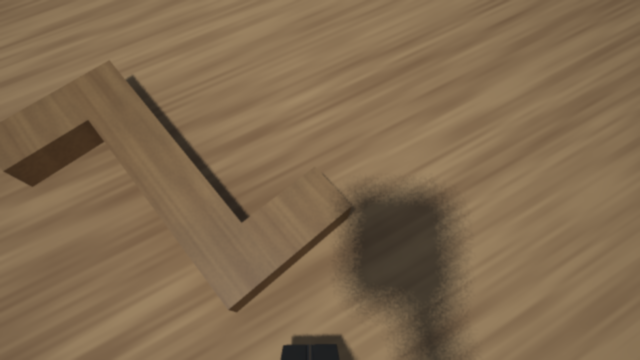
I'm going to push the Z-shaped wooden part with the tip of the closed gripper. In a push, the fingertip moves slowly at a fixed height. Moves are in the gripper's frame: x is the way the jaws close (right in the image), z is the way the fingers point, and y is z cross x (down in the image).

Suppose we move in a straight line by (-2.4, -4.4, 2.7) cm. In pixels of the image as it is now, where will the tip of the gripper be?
(245, 204)

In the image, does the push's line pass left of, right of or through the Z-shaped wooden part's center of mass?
Right of it

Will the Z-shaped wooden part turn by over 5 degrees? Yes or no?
Yes
